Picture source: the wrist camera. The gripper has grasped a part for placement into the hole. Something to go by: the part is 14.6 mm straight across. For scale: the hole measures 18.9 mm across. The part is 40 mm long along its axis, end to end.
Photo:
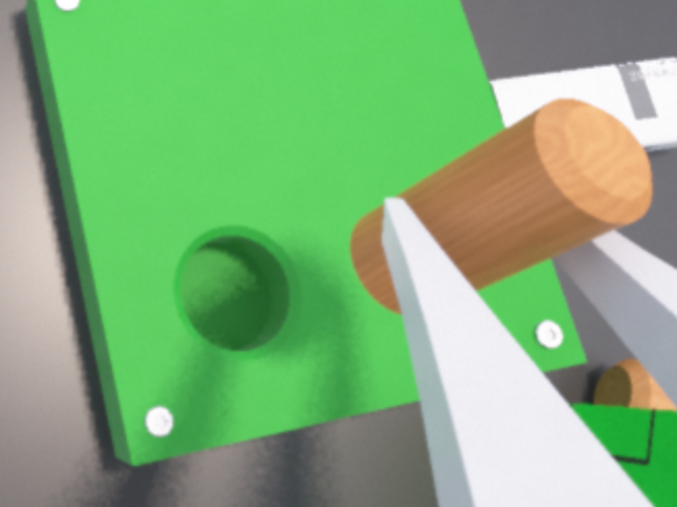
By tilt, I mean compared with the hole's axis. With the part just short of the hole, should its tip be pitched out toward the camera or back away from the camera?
Back away from the camera
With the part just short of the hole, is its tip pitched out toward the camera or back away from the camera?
Out toward the camera
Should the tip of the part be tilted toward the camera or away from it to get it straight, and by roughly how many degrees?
Away from the camera, 16°
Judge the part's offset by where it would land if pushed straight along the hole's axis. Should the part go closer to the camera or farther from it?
Closer
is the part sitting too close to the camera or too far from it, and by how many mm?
too far from the camera, 11.7 mm
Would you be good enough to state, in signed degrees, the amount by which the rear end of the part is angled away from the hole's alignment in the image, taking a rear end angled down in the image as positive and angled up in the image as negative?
-9°
